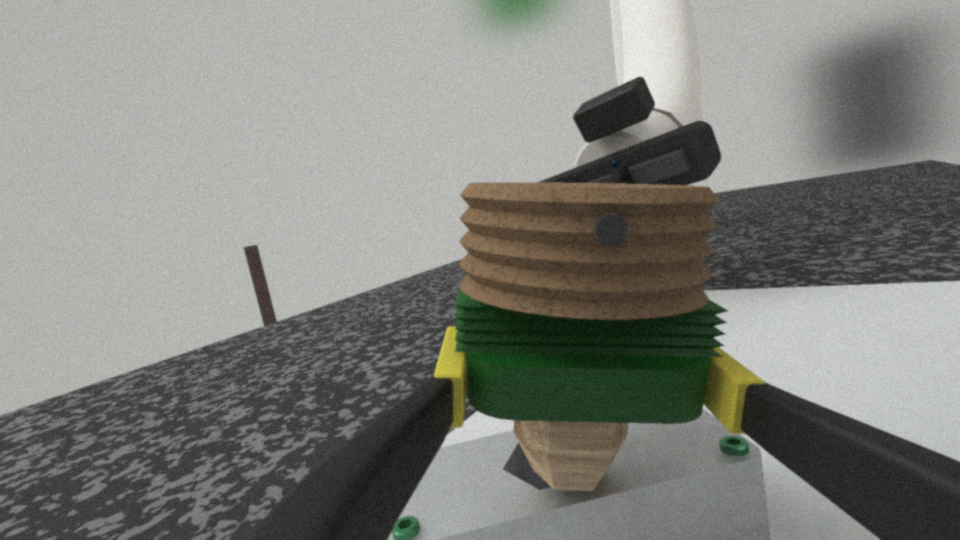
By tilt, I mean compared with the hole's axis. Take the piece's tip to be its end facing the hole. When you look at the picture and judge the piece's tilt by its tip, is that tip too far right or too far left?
The tip is too far left.

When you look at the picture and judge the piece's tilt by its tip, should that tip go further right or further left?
The tip should go further right.

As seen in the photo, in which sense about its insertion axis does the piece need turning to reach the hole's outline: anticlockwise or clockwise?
anticlockwise

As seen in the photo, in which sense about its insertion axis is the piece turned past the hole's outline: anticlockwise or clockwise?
clockwise

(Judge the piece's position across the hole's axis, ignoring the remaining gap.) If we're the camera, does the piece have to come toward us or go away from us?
away from us

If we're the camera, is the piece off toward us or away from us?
toward us

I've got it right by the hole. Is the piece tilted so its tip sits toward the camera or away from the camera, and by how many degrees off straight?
Tip away from the camera, 3°

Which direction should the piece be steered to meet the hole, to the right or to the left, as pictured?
It should be steered to the left.

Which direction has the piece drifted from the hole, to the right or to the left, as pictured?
It has drifted to the right.
